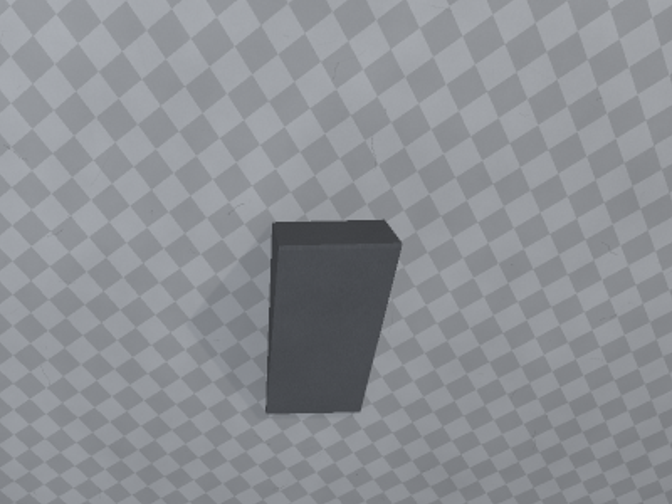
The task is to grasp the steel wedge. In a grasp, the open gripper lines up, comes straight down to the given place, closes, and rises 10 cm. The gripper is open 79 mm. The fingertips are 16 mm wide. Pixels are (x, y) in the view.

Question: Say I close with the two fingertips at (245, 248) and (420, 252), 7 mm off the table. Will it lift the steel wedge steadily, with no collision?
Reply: Yes
